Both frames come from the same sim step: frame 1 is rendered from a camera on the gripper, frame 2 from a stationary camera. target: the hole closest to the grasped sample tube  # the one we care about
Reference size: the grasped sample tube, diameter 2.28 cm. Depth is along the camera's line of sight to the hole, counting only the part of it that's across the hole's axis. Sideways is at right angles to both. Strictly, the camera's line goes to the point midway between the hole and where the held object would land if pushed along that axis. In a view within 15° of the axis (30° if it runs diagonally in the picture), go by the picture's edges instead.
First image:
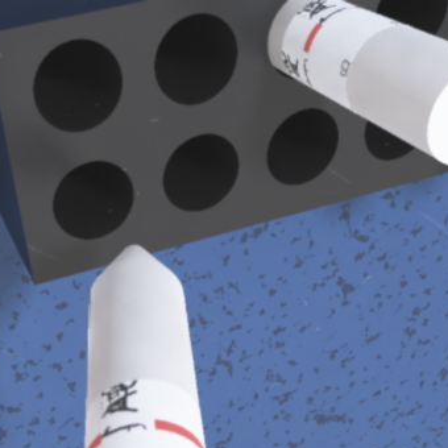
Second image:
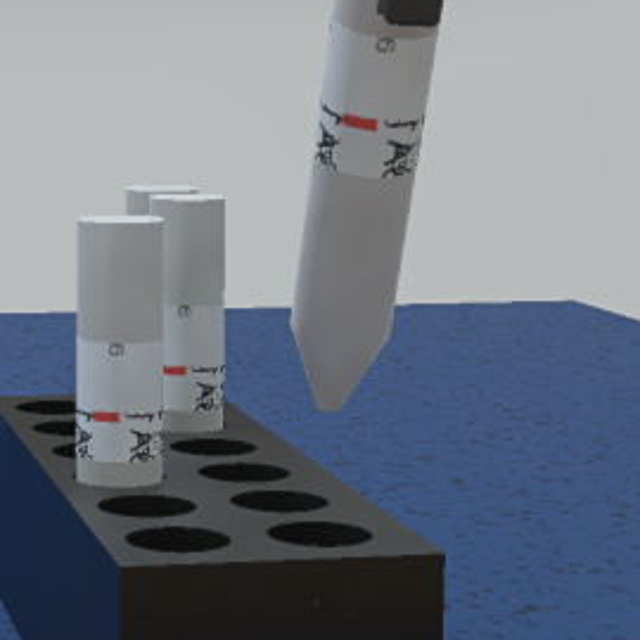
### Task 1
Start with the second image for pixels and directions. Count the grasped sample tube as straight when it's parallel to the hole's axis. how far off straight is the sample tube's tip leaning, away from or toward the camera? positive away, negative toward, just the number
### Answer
+17°
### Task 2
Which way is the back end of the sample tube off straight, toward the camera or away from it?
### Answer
Toward the camera, by 17°.
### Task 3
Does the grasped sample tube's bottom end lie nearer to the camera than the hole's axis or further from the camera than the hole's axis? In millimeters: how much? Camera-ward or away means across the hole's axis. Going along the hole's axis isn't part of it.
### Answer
1.8 mm further
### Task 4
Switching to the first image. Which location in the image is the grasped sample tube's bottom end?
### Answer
[134, 254]
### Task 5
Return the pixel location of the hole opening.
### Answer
[93, 201]
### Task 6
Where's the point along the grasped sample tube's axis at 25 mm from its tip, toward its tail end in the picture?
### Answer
[137, 310]
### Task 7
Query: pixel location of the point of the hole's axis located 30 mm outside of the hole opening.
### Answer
[128, 248]
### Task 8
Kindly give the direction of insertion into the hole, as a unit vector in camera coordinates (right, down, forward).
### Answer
[-0.31, -0.53, 0.79]
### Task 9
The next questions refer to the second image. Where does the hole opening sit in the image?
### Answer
[319, 533]
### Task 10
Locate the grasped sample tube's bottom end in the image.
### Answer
[328, 406]
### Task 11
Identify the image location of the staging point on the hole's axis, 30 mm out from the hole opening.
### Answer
[321, 408]
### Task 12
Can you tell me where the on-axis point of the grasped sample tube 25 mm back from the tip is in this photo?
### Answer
[342, 310]
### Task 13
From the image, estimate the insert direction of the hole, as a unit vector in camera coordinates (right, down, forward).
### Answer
[0.00, 0.99, 0.13]
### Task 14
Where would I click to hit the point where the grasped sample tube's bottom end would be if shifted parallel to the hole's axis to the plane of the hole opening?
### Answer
[326, 532]
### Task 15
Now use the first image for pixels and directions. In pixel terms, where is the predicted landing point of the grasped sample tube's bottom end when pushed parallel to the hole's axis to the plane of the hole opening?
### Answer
[98, 206]
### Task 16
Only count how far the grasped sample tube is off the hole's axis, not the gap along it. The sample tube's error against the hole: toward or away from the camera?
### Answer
Away
